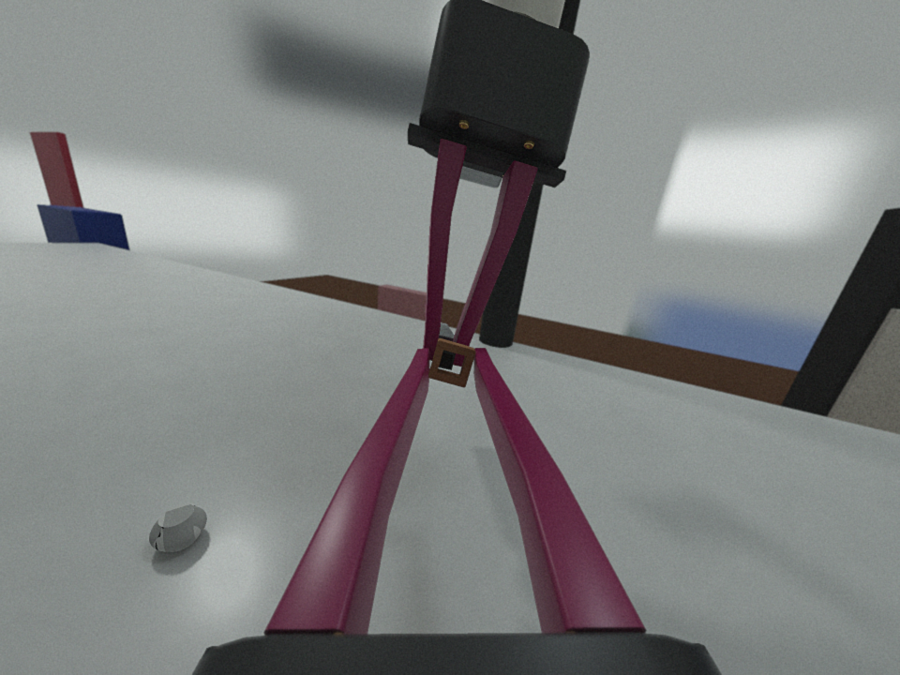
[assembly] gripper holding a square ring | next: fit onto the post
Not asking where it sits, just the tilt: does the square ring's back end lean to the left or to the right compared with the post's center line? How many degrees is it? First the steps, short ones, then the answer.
Leading end at (451, 360)
10 mm back along its center line: (451, 364)
If it were straight, that would be at (453, 365)
The difference has a component of 2.0 px to the left
At about 2.02 px/mm, that's 2.0 / 2.02 = 1.0 mm
Its back end leans asin(1.0 / 10) = 6° that way, so its leading end points to the right
Final answer: left, 6°
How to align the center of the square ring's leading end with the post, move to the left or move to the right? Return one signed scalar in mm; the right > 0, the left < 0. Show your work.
Leading end at (451, 360), post at (444, 360)
Gap along the axis ≈ 4.4 mm
Pushed straight on, it lands at (450, 358)
Its miss has a component of 6.0 px to the right
Scale that way ≈ 1.85 px/mm
Offset = 6.0 / 1.85 = 3.2 mm
Final answer: -3.2
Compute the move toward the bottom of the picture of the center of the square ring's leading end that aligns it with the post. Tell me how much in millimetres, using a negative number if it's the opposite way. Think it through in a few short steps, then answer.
Leading end at (451, 360), post at (444, 360)
Gap along the axis ≈ 4.4 mm
Pushed straight on, it lands at (450, 358)
Its miss has a component of 1.2 px toward the top of the picture
Scale that way ≈ 1.81 px/mm
Offset = 1.2 / 1.81 = 0.7 mm
Final answer: 0.7
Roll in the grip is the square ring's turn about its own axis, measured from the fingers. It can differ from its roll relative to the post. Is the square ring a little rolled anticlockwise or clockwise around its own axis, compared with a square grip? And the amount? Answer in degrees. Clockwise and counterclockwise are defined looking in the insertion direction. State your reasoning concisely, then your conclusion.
Across its leading end, its midline runs from (433, 355) to (469, 365)
Square in the fingers, that would run from (433, 360) to (470, 360)
So it's rolled about 16° clockwise
Final answer: clockwise, 16°
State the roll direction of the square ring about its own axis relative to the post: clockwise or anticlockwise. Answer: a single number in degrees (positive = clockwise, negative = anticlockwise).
3
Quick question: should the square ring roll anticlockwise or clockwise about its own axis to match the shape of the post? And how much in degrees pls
anticlockwise, 3°
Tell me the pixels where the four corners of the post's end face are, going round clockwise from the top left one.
(439, 351), (453, 354), (450, 367), (436, 365)
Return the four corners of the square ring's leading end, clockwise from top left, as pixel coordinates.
(438, 337), (474, 347), (464, 383), (428, 373)
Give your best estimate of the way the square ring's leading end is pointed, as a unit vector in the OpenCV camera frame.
[0.00, -0.12, 0.99]
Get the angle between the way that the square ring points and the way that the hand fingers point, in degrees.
18°
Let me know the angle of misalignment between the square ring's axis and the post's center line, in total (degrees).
6°
